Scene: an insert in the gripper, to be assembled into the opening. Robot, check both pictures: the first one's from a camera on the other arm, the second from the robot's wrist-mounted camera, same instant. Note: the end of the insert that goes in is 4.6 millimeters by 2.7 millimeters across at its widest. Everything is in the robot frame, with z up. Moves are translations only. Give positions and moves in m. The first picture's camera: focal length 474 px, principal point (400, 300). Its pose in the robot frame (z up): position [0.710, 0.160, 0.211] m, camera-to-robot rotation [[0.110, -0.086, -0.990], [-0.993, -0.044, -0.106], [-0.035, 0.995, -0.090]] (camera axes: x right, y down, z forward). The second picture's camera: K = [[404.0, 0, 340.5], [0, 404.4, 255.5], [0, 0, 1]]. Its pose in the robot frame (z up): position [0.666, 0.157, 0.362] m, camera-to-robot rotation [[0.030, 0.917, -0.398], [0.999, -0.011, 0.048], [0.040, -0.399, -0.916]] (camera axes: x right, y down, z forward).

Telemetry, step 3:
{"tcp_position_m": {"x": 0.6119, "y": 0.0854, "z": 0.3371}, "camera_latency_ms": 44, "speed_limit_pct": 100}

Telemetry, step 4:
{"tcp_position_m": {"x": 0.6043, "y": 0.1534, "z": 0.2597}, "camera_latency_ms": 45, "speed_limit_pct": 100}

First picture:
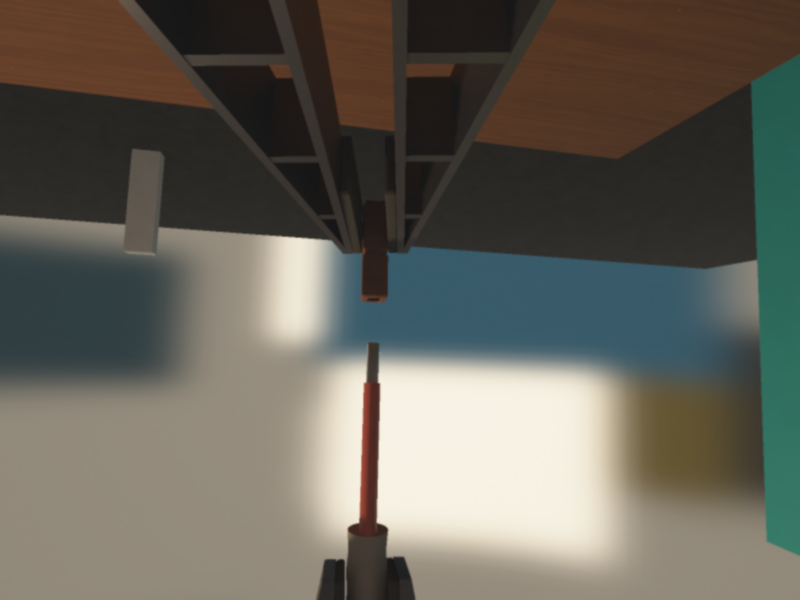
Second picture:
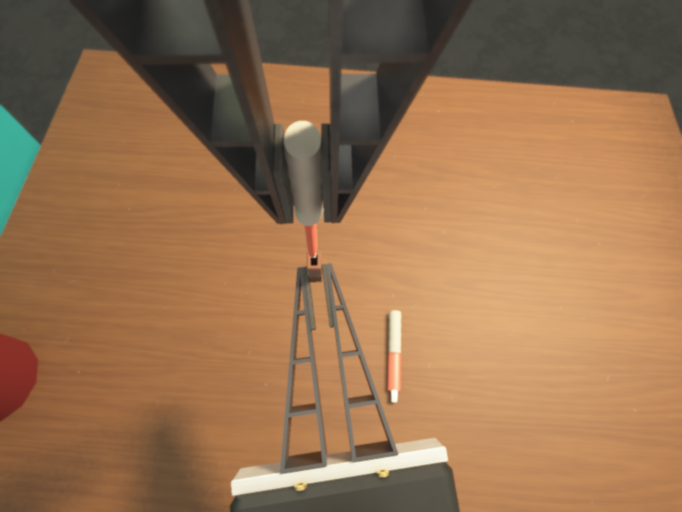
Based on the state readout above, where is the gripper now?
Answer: {"x": 0.6043, "y": 0.1534, "z": 0.2597}

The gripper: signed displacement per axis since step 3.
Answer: {"x": -0.0076, "y": 0.0680, "z": -0.0774}

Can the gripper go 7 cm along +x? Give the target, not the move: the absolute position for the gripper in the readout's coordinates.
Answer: {"x": 0.6743, "y": 0.1534, "z": 0.2597}

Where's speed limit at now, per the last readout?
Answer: 100%
